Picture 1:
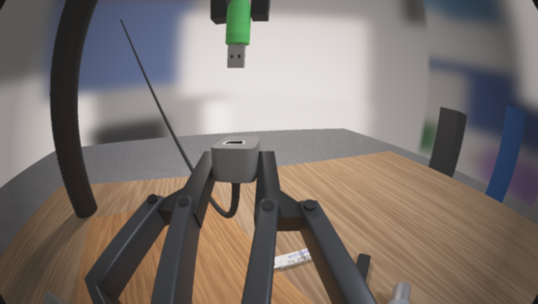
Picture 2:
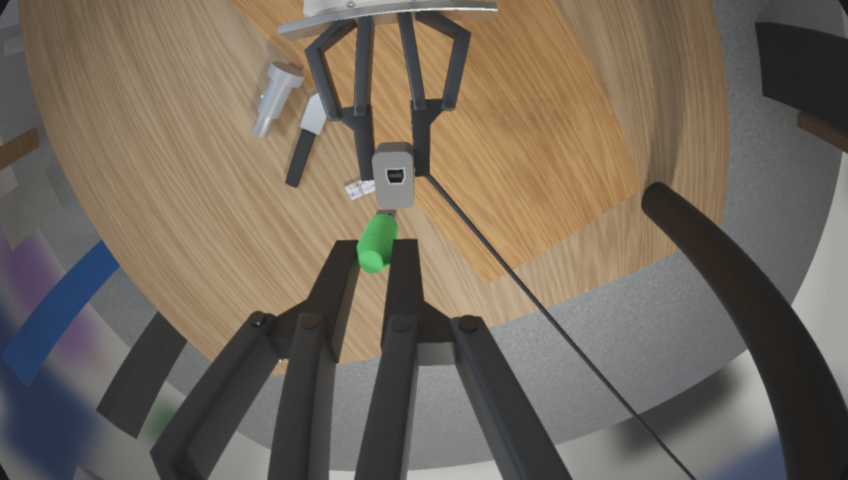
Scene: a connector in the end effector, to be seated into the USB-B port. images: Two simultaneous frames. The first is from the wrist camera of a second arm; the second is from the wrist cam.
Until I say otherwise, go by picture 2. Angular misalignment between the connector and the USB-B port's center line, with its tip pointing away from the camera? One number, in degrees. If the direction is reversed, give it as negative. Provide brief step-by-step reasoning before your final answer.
Tip at (388, 217)
30 mm back along its center line: (374, 251)
If it were straight, that would be at (380, 266)
The difference has a component of 12.0 px toward the camera
At about 2.23 px/mm, that's 12.0 / 2.23 = 5.4 mm
Its tail end leans asin(5.4 / 30) = 10° that way, so its tip points away from the camera
Answer: 10
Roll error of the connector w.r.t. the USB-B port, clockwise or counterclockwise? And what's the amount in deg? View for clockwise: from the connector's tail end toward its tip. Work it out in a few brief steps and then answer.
Across its tip, its midline runs from (378, 217) to (397, 217)
Matched to the USB-B port, that would run from (378, 217) to (397, 217)
So it's rolled about 0°
Answer: 0°
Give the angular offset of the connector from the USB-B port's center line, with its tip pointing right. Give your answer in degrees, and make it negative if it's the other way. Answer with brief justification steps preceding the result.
Tip at (388, 217)
30 mm back along its center line: (374, 251)
If it were straight, that would be at (380, 266)
The difference has a component of 7.5 px left
At about 2.99 px/mm, that's 7.5 / 2.99 = 2.5 mm
Its tail end leans asin(2.5 / 30) = 5° that way, so its tip points right
Answer: 5
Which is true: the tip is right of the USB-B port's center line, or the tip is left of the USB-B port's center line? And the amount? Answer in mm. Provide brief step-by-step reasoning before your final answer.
Tip at (388, 217), USB-B port at (395, 176)
Gap along the axis ≈ 37.5 mm
Pushed straight in, it lands at (394, 178)
Its miss has a component of 0.6 px left
Scale that way ≈ 1.9 px/mm
Offset = 0.6 / 1.9 = 0.3 mm
Answer: left, 0.3 mm
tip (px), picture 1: (236, 68)
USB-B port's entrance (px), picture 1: (234, 142)
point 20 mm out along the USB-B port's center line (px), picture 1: (234, 102)
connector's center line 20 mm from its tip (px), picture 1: (238, 29)
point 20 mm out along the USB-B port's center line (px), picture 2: (392, 194)
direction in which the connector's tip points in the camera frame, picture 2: [0.04, -0.44, 0.90]
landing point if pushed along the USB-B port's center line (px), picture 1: (236, 142)
